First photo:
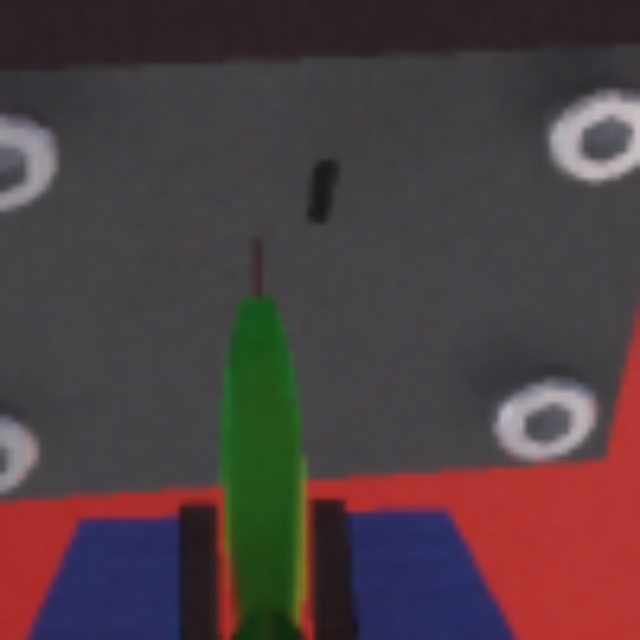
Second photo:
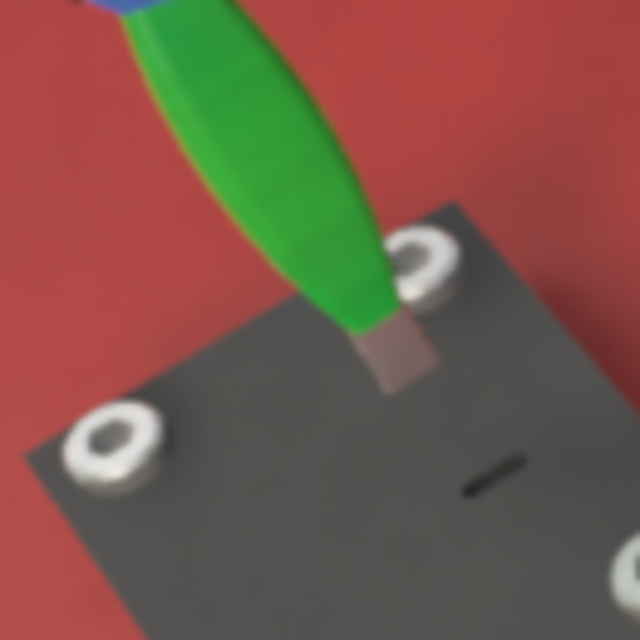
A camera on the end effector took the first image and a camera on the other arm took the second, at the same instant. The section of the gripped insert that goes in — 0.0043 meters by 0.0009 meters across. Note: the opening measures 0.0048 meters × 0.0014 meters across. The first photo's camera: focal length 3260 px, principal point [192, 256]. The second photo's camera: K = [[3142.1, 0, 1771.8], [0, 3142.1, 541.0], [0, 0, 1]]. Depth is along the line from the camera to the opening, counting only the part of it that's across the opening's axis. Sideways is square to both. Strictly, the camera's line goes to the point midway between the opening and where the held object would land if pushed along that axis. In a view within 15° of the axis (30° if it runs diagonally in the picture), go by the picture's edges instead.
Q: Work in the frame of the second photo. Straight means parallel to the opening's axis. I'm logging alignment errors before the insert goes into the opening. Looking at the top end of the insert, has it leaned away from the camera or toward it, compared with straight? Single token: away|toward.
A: away
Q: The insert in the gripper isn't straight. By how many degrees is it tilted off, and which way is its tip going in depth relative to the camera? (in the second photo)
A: 11.3°, tip toward the camera
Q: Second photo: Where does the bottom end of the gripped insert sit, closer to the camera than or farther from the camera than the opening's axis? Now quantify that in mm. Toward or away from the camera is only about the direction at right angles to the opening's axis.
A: 5.5 mm farther
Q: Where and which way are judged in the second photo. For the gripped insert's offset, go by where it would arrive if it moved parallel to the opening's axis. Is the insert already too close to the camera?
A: No
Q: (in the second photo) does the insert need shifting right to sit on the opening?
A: yes
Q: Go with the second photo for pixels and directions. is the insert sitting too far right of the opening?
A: no
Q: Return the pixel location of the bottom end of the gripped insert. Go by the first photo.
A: [255, 264]
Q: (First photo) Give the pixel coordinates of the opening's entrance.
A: [322, 192]
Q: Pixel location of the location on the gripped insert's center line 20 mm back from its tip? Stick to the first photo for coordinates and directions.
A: [262, 481]
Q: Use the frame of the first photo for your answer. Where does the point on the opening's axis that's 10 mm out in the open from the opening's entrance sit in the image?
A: [360, 293]
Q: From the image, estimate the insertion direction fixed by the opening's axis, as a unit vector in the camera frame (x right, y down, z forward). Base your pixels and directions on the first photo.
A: [-0.19, -0.61, 0.77]
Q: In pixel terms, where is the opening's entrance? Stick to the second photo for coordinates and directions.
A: [494, 475]
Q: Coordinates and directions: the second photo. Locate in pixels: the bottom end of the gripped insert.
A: [414, 375]
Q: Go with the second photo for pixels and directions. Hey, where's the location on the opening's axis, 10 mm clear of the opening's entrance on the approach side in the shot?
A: [432, 384]
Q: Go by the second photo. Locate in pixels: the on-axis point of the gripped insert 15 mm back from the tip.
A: [302, 204]
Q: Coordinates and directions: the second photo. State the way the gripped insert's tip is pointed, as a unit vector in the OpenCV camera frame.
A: [0.18, 0.70, 0.69]
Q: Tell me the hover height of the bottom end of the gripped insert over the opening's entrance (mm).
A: 6.3
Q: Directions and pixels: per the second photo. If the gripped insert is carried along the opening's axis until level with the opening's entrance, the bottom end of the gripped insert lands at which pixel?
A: [453, 432]
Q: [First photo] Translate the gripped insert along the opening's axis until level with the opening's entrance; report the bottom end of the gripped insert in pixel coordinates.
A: [234, 201]
